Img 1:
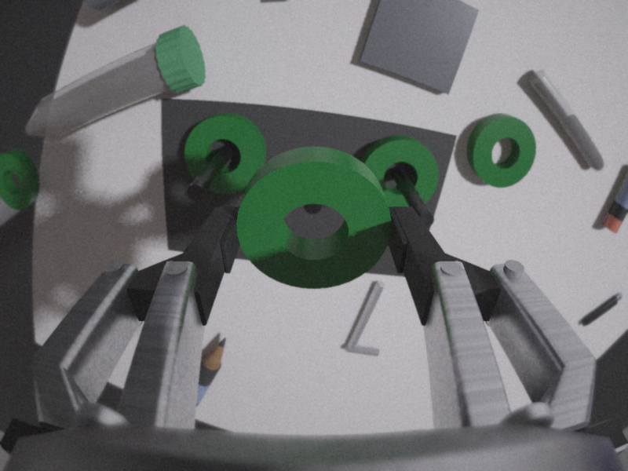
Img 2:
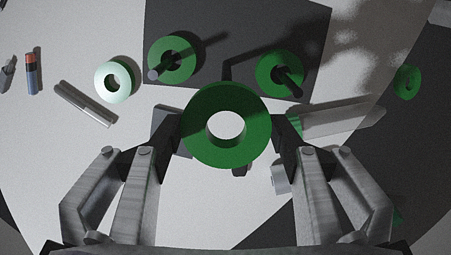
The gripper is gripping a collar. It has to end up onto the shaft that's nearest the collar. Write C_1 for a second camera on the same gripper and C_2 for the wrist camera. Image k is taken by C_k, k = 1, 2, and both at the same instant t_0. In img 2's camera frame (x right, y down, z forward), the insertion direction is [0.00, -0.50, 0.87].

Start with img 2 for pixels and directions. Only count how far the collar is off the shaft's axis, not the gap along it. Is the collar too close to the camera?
No.

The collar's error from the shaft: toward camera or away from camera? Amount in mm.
Away from camera, 11.5 mm.

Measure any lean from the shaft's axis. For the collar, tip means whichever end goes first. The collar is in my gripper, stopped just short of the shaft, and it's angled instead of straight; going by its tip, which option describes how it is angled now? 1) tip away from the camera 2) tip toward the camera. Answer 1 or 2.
1

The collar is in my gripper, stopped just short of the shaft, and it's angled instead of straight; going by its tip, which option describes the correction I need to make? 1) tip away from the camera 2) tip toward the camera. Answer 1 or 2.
2

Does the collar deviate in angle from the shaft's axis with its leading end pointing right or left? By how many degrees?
0°
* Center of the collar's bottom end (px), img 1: [313, 213]
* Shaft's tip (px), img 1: [312, 205]
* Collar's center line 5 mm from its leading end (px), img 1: [314, 223]
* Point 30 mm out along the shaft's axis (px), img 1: [312, 247]
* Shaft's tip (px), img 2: [226, 82]
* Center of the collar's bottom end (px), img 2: [226, 122]
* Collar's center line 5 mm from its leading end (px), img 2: [226, 126]
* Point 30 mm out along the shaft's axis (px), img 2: [226, 100]
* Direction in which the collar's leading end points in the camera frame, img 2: [0.00, -0.40, 0.92]
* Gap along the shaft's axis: 29.7 mm
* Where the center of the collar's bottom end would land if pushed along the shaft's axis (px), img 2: [226, 100]
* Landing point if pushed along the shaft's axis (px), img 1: [313, 177]

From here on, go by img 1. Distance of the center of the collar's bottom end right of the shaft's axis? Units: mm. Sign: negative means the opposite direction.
+0.4
